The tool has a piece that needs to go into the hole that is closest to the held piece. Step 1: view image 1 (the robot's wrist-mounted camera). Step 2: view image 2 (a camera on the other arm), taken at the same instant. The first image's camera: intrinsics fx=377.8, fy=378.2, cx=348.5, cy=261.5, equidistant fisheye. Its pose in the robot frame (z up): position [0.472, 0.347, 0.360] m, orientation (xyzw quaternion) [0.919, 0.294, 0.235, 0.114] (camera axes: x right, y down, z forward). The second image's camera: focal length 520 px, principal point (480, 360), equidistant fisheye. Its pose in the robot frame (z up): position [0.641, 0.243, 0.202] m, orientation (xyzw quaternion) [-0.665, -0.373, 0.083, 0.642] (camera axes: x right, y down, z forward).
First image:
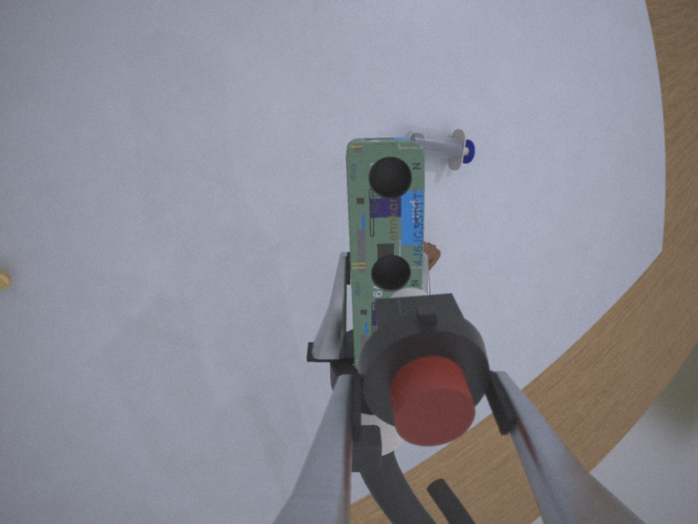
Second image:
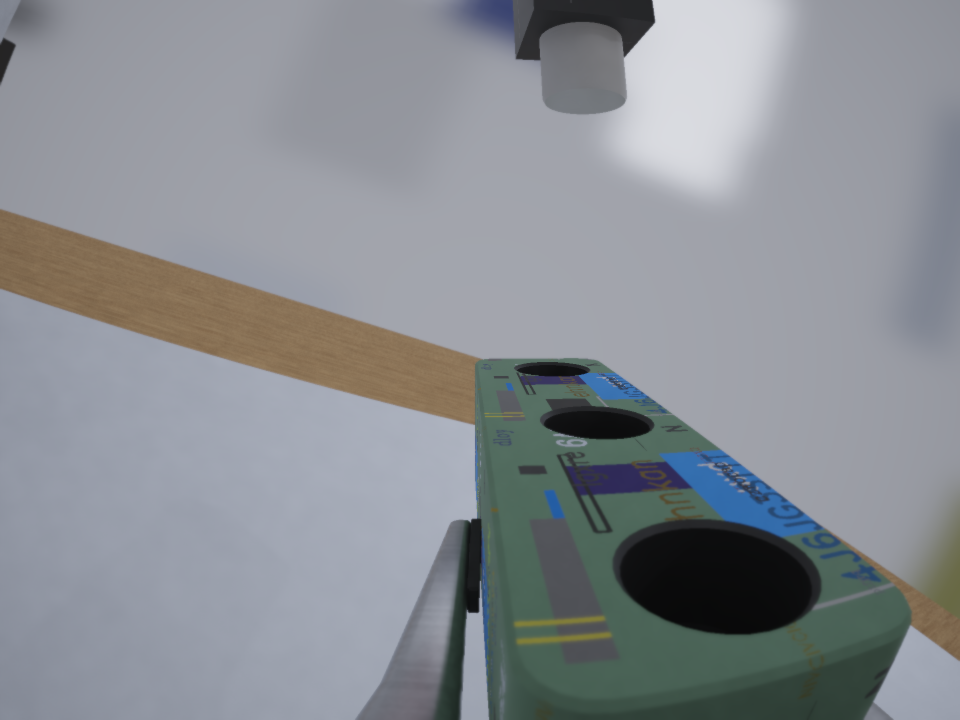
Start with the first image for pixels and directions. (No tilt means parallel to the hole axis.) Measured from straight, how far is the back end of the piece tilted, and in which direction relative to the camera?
2°, toward the camera

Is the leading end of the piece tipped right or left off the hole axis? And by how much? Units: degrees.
right, 1 degree

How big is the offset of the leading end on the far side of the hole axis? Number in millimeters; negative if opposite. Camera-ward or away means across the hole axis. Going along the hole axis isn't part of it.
-14.8

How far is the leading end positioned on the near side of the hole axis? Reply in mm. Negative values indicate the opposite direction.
+14.8
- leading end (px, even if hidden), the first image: (409, 308)
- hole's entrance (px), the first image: (390, 273)
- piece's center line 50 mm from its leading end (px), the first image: (428, 389)
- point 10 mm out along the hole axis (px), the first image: (392, 280)
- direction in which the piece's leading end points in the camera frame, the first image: [0.03, -0.36, 0.93]
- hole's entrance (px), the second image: (597, 421)
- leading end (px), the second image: (585, 102)
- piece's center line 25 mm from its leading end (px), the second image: (578, 9)
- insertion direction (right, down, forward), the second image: [0.00, 0.98, 0.17]
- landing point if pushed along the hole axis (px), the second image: (582, 402)
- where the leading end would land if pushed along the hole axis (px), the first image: (391, 248)

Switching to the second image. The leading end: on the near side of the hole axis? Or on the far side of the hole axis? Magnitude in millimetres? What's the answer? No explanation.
far side, 15.0 mm
